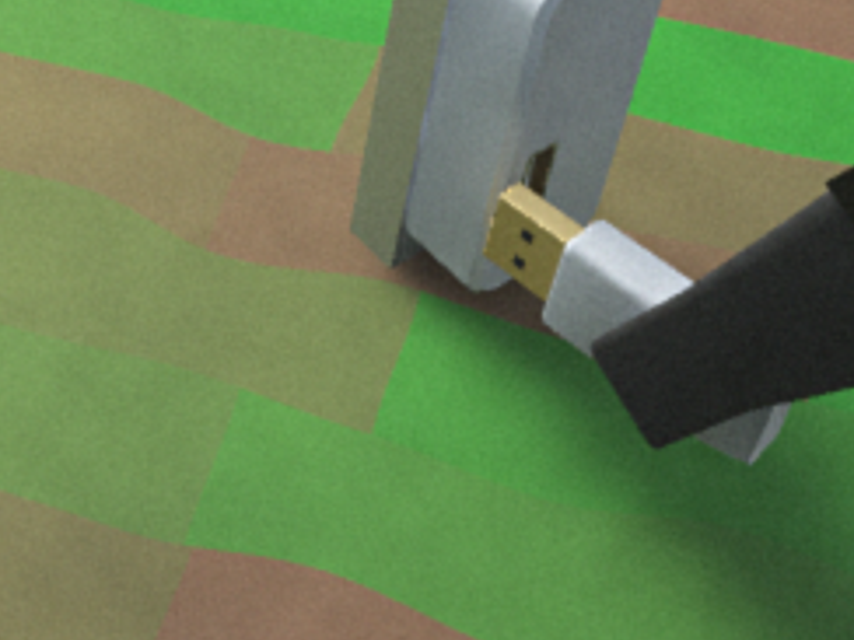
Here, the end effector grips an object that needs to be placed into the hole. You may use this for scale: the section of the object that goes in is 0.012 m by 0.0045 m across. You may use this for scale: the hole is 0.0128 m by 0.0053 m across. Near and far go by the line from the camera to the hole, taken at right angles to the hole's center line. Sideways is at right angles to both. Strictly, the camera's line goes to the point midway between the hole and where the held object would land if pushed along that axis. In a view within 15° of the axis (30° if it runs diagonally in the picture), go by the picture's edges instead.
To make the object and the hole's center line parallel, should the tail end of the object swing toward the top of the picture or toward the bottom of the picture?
Down

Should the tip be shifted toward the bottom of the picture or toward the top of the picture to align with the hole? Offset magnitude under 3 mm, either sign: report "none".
Up

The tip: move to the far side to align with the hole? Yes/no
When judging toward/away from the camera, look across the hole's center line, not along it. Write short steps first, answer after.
Tip at (499, 218), hole at (534, 181)
Gap along the axis ≈ 2.6 mm
Pushed straight in, it lands at (486, 206)
Its miss has a component of 20.8 px to the near side
Scale that way ≈ 2.8 px/mm
Offset = 20.8 / 2.8 = 7.4 mm
Final answer: Yes

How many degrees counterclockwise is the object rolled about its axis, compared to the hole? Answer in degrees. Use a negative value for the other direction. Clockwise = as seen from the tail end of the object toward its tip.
-3

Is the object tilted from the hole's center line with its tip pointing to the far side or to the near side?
Near side

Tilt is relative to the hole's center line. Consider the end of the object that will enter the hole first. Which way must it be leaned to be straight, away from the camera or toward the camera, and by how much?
Away from the camera, 4°
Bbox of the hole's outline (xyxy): [514, 143, 556, 218]
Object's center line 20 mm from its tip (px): (619, 305)
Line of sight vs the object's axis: 72°
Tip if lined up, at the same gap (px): (548, 192)
